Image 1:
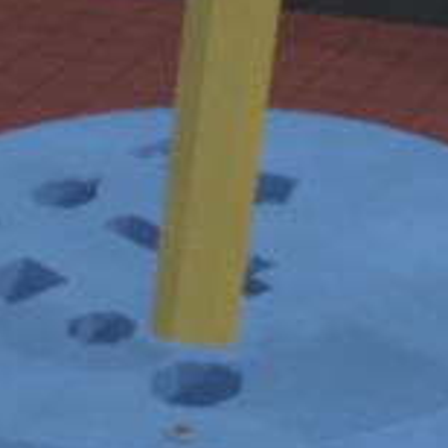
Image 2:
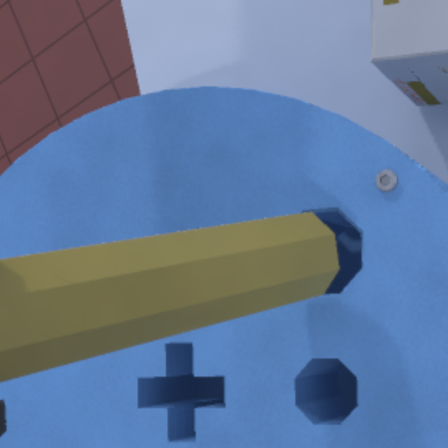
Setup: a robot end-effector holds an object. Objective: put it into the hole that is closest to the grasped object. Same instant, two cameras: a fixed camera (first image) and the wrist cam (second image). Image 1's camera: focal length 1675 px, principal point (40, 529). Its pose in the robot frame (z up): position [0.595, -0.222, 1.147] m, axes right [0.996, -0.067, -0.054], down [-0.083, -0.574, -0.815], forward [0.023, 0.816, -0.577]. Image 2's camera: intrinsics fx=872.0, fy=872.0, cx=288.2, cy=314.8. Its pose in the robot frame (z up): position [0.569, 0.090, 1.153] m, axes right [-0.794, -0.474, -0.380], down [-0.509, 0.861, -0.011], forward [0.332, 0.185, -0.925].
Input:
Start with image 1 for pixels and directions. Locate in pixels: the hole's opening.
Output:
(194, 381)
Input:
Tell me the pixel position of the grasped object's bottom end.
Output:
(192, 338)
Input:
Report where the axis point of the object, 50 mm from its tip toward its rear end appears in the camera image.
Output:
(219, 112)
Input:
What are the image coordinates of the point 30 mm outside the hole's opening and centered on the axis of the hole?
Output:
(194, 263)
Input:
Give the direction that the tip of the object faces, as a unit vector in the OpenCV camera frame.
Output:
[-0.10, 0.96, 0.27]
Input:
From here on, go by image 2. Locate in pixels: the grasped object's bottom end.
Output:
(304, 254)
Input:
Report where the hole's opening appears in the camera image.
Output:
(321, 253)
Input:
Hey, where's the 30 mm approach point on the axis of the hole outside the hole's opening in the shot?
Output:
(273, 242)
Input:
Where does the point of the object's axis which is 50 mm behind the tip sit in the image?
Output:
(143, 288)
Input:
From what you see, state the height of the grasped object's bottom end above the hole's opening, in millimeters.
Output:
10.7 mm
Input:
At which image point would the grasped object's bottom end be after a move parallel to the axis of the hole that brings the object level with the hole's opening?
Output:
(319, 257)
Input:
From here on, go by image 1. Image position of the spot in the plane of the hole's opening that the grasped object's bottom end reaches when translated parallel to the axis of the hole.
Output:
(192, 378)
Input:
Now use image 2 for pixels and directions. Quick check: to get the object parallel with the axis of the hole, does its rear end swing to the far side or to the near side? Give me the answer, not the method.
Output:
Near side
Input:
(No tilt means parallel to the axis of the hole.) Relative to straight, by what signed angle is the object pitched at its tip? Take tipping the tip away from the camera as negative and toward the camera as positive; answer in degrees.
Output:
+16°
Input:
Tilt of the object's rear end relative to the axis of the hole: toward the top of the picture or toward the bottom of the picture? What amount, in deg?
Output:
Down, 15°
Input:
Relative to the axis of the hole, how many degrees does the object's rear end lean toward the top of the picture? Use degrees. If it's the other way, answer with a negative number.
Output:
-15
